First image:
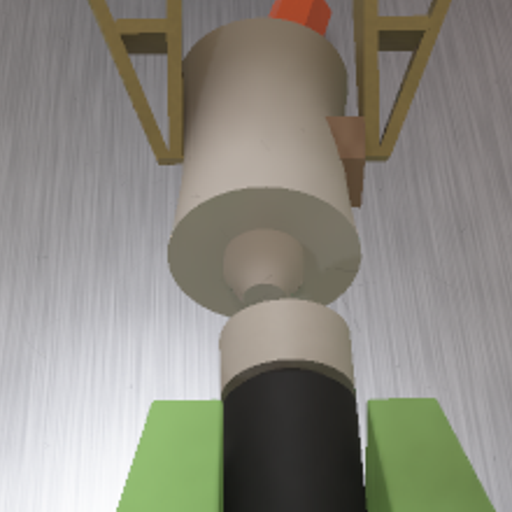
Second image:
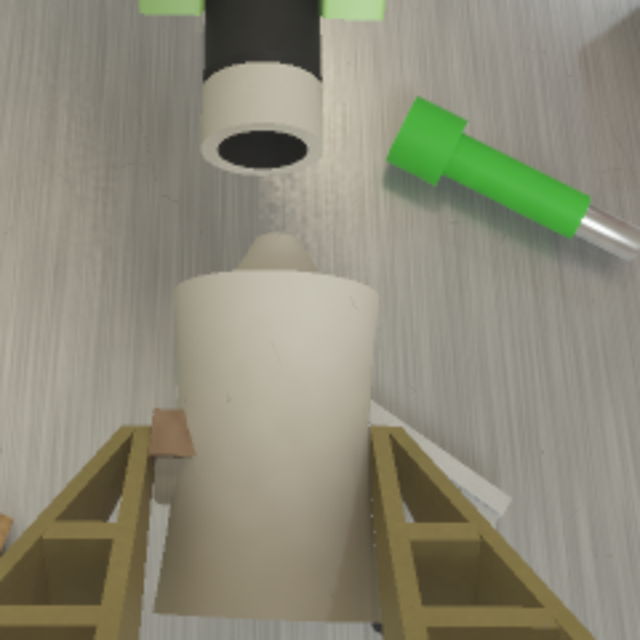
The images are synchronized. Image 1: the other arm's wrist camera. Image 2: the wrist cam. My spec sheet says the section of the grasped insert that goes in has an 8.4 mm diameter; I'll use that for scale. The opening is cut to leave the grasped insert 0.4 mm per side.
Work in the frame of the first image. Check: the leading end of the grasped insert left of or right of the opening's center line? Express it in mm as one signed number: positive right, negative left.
-2
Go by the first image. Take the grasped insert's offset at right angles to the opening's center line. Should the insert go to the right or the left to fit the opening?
It should go to the right.
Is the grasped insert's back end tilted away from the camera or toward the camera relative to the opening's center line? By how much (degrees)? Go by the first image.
away, 4.5°
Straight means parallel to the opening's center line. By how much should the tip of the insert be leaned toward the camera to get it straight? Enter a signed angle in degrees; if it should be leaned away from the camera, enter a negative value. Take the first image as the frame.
-4.5°
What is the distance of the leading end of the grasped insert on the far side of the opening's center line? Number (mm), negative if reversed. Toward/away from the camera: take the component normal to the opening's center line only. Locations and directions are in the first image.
4
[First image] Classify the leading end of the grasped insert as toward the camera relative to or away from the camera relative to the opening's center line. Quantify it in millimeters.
away, 4 mm
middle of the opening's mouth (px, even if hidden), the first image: [284, 339]
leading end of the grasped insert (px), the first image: [264, 298]
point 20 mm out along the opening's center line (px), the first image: [275, 185]
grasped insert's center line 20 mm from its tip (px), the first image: [263, 165]
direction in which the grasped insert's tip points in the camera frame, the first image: [-0.01, 0.69, -0.73]
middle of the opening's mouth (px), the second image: [262, 150]
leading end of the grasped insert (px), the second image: [278, 239]
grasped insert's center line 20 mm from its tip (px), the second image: [272, 449]
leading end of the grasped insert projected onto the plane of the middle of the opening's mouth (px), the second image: [277, 166]
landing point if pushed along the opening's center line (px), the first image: [267, 363]
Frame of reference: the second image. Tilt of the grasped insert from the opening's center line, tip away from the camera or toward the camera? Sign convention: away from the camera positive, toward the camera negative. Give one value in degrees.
-4.4
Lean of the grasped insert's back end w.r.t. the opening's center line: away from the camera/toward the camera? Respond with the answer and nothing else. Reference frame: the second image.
away
